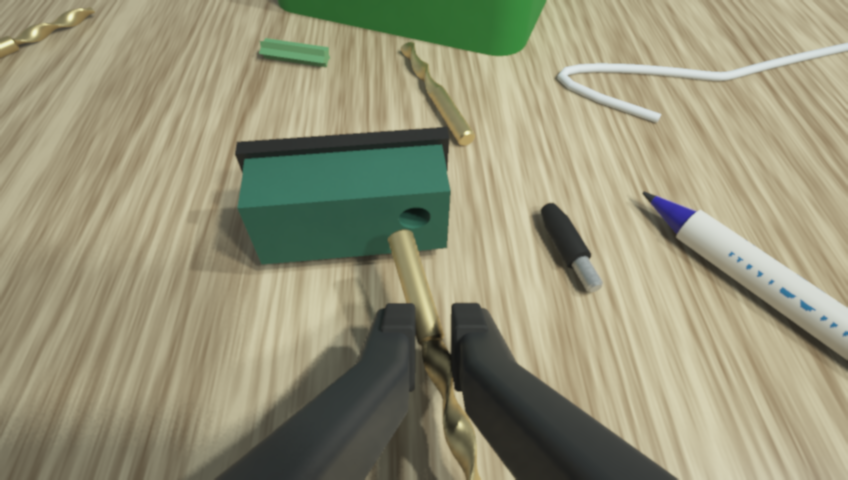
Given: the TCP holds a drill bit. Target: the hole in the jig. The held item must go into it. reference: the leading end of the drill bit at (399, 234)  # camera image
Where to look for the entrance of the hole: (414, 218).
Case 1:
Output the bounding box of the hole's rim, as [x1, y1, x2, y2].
[398, 207, 430, 228]
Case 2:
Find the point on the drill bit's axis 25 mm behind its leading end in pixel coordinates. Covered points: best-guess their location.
(425, 319)
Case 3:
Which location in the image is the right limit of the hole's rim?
(430, 216)
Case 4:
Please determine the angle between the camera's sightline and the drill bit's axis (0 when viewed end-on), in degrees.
63.6
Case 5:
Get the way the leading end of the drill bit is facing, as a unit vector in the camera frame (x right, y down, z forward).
[-0.28, -0.86, 0.43]
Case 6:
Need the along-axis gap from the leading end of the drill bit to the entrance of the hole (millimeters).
7.6
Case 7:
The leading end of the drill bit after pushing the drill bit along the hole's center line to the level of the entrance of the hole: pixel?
(397, 214)
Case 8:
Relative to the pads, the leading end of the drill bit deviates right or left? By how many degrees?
15.8 degrees left
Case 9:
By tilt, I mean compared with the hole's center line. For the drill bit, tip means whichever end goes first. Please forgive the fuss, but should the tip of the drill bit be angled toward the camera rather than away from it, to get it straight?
No
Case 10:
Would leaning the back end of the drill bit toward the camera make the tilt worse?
No
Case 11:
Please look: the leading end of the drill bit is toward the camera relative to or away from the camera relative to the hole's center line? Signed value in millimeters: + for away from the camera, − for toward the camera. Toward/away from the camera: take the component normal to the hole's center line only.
-2.7
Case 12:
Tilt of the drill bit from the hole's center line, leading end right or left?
Left
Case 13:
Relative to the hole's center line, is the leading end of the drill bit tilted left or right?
Left
